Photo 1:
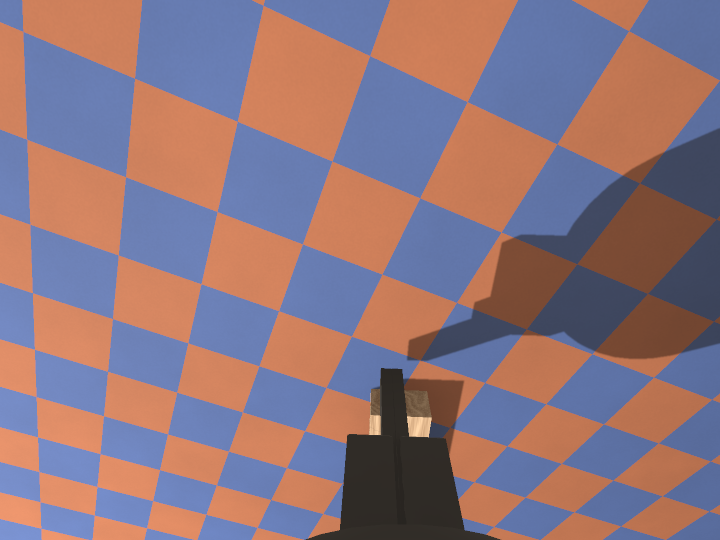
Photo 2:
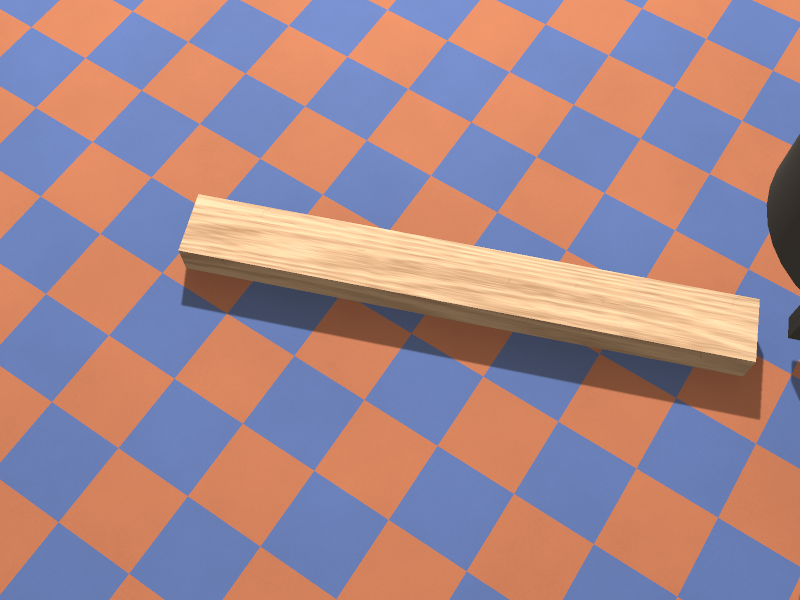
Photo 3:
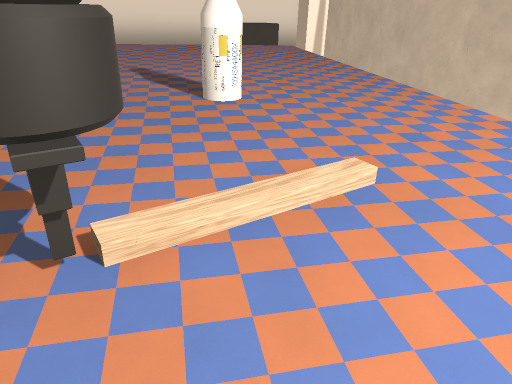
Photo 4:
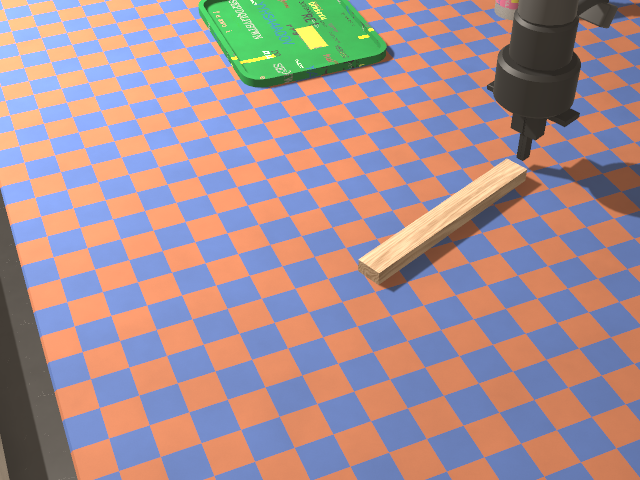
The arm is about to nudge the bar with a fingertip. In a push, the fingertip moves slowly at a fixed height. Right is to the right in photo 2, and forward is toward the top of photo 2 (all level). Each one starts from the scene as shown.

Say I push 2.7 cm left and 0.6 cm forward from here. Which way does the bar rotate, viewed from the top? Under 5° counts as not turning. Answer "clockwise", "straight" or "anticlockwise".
straight

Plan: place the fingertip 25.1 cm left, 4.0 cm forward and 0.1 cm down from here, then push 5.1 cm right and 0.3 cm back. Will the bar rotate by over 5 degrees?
No.

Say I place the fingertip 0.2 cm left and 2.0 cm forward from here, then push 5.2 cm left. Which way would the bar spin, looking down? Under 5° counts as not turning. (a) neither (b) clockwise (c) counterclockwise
a
